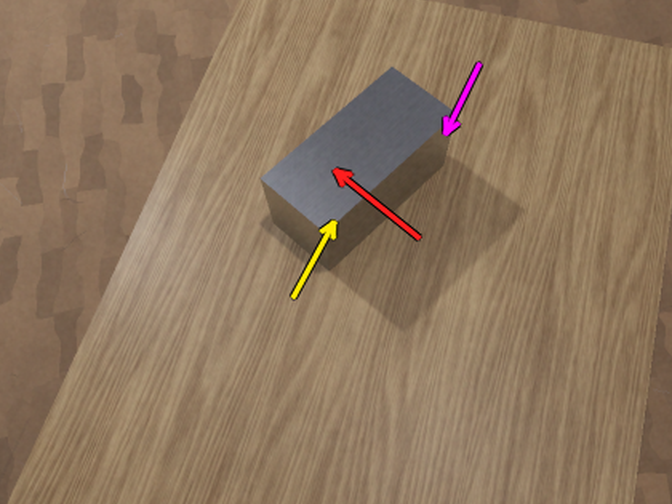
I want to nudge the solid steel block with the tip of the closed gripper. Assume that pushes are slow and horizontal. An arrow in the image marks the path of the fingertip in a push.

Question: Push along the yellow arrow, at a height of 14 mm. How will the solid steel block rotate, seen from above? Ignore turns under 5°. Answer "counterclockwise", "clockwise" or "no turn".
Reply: no turn
